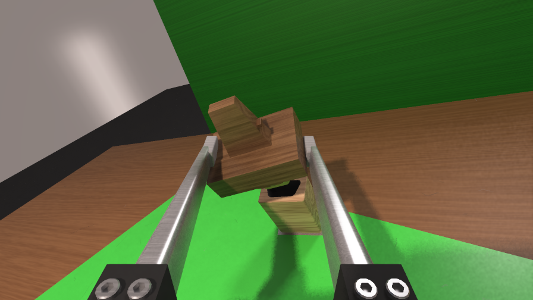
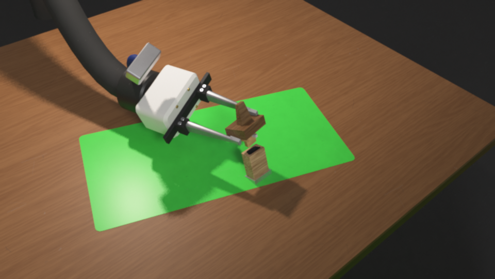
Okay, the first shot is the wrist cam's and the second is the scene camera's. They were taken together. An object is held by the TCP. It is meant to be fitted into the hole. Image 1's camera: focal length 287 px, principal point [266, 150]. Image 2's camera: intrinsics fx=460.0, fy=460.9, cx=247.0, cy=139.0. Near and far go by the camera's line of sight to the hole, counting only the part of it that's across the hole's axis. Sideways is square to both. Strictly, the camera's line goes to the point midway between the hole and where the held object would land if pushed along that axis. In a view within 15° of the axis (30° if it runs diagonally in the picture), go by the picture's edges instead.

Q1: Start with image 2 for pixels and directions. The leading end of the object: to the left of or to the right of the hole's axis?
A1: Left
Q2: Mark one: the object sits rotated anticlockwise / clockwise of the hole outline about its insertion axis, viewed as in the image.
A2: anticlockwise
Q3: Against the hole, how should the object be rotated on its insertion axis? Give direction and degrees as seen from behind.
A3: Clockwise 12°
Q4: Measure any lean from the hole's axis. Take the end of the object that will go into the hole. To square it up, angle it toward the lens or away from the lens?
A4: Away from the lens
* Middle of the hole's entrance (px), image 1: [282, 188]
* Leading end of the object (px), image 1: [277, 180]
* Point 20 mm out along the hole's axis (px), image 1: [270, 170]
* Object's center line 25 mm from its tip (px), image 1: [260, 157]
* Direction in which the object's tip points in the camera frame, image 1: [0.40, 0.59, 0.71]
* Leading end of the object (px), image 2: [250, 143]
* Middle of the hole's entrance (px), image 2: [252, 150]
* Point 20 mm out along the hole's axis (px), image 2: [250, 138]
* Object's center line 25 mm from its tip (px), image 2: [246, 129]
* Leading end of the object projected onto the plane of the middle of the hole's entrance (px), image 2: [251, 150]
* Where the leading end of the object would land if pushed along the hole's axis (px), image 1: [283, 190]
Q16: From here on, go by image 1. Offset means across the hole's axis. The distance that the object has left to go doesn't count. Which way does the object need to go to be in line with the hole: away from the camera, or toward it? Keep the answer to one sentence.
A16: It needs to go away from the camera.
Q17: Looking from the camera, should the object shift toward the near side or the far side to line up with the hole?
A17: Far side
